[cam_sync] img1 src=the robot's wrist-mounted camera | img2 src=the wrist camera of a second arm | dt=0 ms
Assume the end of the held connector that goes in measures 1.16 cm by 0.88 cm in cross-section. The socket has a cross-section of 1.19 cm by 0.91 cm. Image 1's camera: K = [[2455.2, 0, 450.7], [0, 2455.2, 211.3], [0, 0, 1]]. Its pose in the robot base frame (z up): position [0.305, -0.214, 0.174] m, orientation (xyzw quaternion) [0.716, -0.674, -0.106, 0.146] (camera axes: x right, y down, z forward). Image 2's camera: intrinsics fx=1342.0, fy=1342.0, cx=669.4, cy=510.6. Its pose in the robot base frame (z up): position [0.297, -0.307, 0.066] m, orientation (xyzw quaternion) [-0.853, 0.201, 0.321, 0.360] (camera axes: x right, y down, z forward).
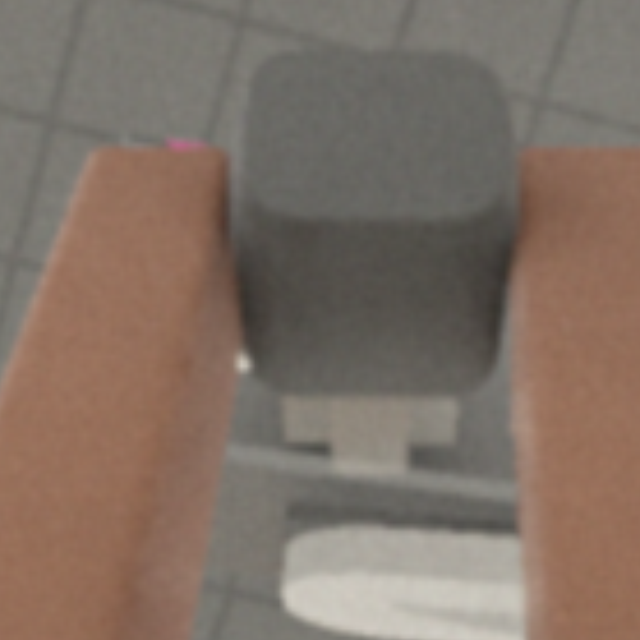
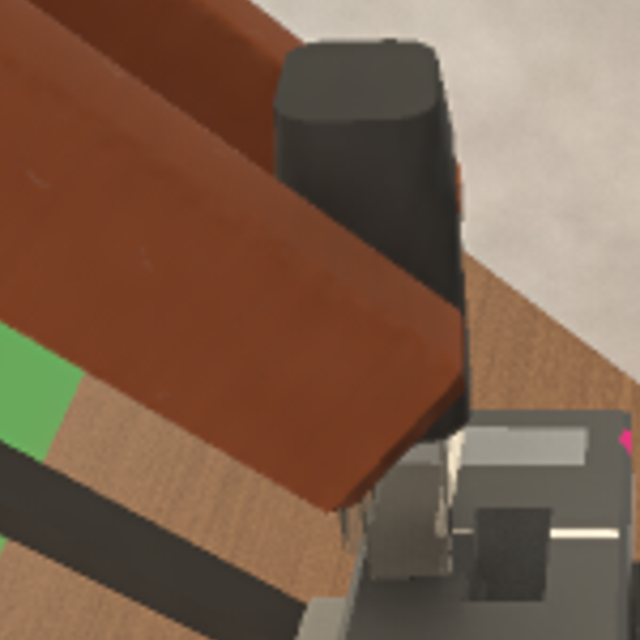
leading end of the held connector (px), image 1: (370, 399)
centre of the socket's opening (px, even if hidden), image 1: (394, 300)
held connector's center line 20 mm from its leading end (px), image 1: (372, 282)
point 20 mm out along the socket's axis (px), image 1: (412, 181)
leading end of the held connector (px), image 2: (412, 534)
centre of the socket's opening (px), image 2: (508, 552)
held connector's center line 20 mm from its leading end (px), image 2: (389, 335)
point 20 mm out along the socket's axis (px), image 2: (492, 363)
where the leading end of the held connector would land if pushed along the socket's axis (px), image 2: (414, 546)
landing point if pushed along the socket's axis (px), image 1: (369, 406)

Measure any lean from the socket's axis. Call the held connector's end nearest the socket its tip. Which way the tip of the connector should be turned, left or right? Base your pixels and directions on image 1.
It should be turned to the left.

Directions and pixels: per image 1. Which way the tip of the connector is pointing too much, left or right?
It points too much to the right.

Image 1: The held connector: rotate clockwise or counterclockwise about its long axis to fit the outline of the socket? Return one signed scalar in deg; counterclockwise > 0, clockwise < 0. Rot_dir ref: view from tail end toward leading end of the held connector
-7

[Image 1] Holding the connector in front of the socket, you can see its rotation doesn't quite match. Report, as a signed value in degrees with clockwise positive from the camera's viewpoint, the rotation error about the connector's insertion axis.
-7 degrees

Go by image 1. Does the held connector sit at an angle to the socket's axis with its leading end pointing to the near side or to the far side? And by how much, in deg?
1° to the near side

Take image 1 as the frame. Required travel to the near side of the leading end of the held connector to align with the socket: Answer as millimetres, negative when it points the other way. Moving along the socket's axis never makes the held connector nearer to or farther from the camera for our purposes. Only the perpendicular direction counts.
-8.2

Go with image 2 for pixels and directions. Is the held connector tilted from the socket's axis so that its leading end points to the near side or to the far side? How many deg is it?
2° to the near side
